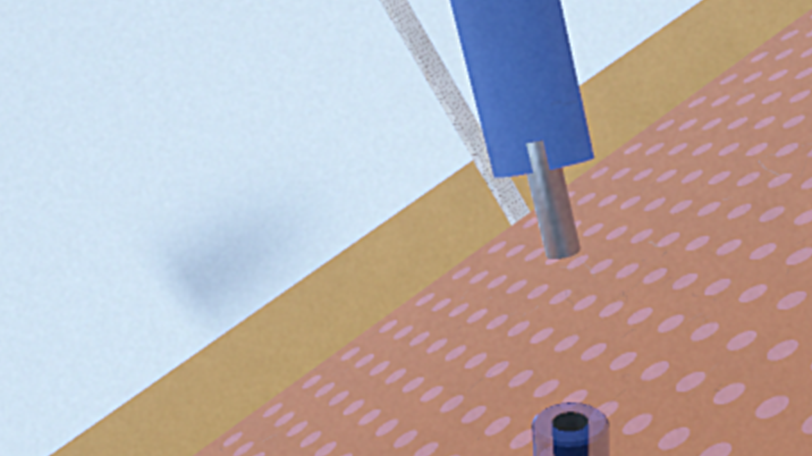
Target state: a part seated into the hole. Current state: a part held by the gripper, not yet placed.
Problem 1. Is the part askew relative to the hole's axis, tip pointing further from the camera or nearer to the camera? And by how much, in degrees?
10° nearer
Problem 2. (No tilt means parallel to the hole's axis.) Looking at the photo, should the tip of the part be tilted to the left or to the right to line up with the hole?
To the left.
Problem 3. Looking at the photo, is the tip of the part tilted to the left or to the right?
To the right.
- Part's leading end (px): (563, 253)
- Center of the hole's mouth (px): (570, 421)
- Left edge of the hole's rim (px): (551, 422)
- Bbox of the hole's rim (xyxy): [551, 411, 588, 432]
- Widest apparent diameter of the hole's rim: 37 px
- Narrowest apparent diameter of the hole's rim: 21 px
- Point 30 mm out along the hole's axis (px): (560, 171)
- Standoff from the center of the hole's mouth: 21.0 mm
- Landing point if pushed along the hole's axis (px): (570, 421)
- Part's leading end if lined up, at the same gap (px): (563, 253)
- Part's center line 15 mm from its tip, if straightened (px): (558, 113)
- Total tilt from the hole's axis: 15°
